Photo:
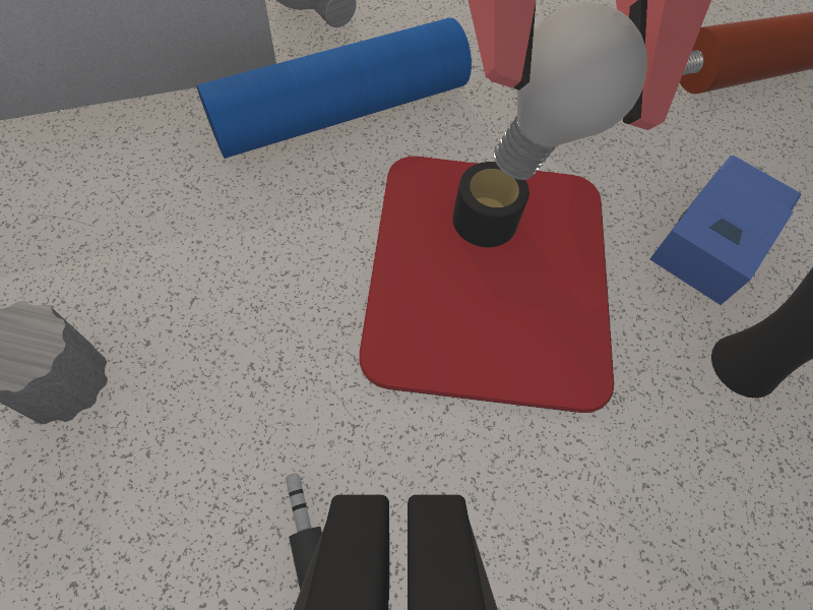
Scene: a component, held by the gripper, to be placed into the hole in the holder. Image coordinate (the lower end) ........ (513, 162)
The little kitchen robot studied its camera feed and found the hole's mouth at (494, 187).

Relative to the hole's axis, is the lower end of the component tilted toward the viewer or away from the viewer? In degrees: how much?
9 degrees toward
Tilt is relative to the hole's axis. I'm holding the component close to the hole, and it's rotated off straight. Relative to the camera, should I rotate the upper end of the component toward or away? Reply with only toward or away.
toward
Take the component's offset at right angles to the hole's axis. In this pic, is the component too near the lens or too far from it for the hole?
Too far
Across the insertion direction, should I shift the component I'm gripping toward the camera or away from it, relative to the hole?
I should shift it toward the camera.
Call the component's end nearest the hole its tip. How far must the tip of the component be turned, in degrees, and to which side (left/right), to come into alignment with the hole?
16 degrees, right
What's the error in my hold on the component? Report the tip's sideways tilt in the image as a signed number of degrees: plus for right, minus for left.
-16°
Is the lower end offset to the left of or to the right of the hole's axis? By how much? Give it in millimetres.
3 mm right
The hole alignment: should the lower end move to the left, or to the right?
left
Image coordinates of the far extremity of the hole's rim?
(500, 169)
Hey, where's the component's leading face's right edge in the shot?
(533, 173)
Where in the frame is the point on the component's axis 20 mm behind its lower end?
(552, 110)
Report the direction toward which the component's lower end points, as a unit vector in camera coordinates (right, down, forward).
[-0.36, 0.48, 0.80]
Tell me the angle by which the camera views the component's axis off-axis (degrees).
55
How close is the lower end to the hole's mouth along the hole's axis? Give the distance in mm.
8 mm
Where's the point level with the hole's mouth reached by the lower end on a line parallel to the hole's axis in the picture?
(507, 181)
